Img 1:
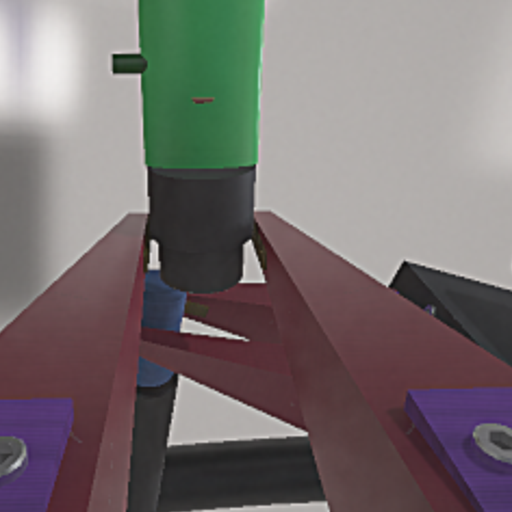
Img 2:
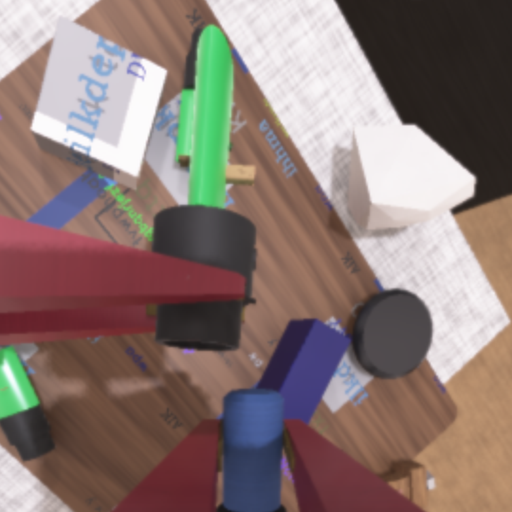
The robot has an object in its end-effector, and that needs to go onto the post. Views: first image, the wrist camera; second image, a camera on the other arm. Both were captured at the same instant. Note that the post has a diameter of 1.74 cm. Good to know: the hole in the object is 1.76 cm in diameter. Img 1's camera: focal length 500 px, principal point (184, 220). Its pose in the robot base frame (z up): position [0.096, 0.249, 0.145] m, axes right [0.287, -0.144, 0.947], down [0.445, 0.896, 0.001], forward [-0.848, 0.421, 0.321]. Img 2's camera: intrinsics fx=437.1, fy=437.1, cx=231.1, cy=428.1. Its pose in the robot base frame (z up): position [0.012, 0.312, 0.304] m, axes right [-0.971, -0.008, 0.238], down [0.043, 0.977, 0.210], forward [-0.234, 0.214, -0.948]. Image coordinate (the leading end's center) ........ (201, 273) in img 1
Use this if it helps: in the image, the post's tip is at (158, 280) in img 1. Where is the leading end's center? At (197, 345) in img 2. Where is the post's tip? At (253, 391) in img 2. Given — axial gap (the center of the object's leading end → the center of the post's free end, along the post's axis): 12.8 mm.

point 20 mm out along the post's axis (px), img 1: (167, 219)
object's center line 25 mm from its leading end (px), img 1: (201, 181)
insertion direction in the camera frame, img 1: [-0.14, 0.90, 0.42]
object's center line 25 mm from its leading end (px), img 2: (204, 246)
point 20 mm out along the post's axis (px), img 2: (254, 318)
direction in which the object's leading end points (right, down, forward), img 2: [-0.07, 1.00, 0.06]
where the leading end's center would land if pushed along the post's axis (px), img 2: (197, 395)
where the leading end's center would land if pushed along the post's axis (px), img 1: (194, 313)
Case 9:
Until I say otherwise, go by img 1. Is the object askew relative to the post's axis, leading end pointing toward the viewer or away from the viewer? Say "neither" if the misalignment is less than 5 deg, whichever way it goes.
neither
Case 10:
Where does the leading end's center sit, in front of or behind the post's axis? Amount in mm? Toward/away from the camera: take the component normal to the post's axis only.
14 mm in front
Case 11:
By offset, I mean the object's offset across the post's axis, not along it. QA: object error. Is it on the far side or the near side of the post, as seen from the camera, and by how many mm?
Near side, 14 mm
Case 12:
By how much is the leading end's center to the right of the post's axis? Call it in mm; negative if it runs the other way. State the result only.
11
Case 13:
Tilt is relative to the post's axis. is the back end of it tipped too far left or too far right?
left
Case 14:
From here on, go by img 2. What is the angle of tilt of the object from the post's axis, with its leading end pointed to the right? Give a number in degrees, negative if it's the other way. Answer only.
-3.9
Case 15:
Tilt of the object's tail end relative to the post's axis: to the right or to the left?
right
